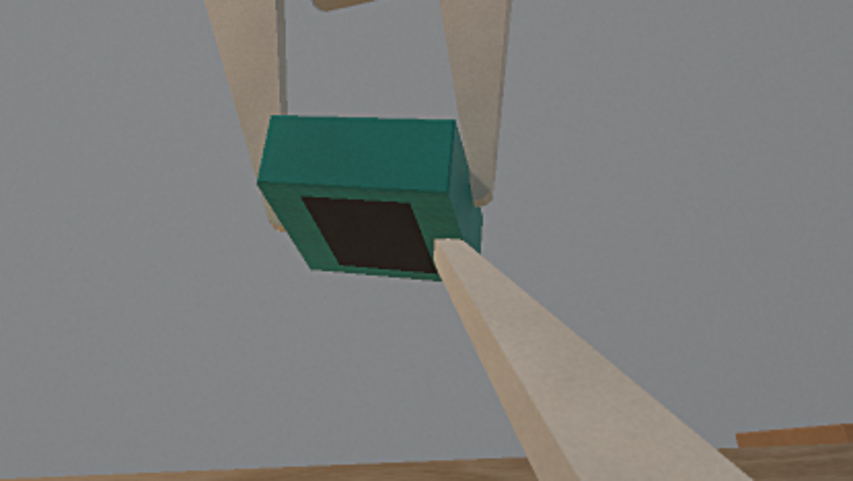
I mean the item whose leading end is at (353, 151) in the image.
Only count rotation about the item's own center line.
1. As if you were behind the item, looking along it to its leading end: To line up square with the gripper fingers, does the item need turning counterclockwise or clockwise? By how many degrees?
12.2° clockwise
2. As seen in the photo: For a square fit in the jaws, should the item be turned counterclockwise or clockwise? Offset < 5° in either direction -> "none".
Counterclockwise
